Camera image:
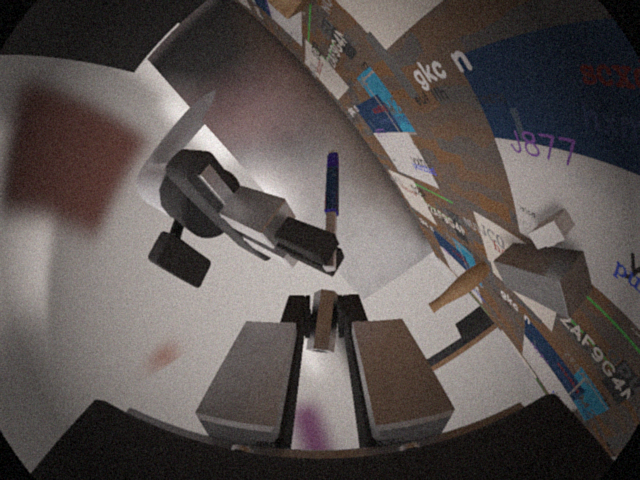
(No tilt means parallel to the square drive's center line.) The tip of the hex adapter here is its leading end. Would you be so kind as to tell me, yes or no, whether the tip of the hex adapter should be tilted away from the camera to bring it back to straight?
No
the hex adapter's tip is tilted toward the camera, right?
no
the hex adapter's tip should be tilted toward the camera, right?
yes
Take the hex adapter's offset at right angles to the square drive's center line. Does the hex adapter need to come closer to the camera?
No.
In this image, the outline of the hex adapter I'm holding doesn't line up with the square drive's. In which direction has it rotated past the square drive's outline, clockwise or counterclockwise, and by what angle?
Counterclockwise, 12°.
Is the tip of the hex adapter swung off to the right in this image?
Yes.
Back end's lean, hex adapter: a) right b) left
b
